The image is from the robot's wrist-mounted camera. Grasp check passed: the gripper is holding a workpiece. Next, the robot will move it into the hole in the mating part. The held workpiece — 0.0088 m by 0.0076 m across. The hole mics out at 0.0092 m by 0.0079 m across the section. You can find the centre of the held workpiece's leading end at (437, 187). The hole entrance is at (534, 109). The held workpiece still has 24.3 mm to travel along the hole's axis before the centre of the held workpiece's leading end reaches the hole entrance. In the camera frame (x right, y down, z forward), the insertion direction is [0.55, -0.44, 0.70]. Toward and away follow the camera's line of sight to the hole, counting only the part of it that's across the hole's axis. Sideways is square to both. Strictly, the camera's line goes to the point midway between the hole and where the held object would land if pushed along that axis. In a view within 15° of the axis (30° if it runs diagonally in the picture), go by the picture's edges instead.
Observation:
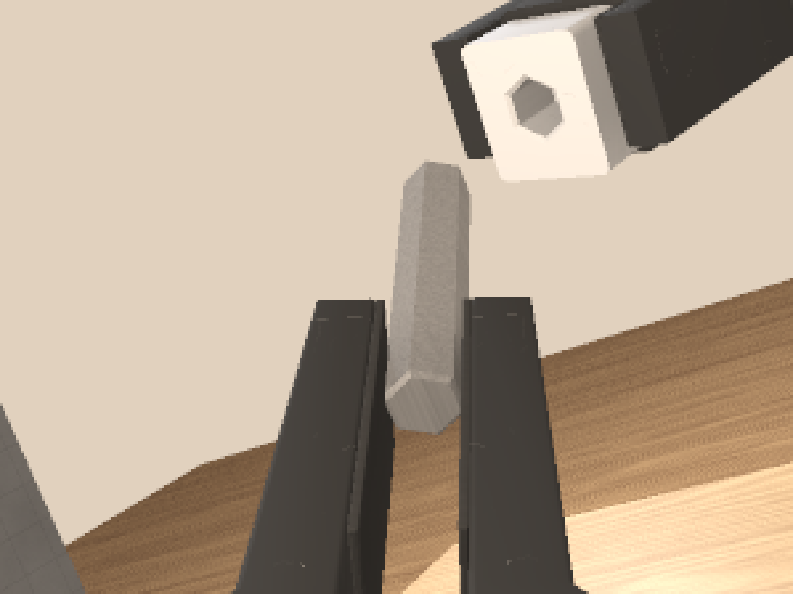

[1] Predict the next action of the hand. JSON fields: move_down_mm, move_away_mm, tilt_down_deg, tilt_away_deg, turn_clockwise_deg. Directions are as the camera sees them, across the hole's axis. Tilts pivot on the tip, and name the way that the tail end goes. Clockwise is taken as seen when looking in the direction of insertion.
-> {"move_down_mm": -1.5, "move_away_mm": -0.6, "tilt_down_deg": -22, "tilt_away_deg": 27, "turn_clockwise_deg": -2}
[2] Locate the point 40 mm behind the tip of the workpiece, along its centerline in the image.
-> (426, 369)
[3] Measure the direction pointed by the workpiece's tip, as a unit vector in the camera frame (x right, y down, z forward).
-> [-0.02, -0.54, 0.84]
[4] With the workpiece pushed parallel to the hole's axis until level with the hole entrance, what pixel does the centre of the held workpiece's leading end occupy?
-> (537, 120)
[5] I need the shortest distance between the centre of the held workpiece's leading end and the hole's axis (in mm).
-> 1.7 mm
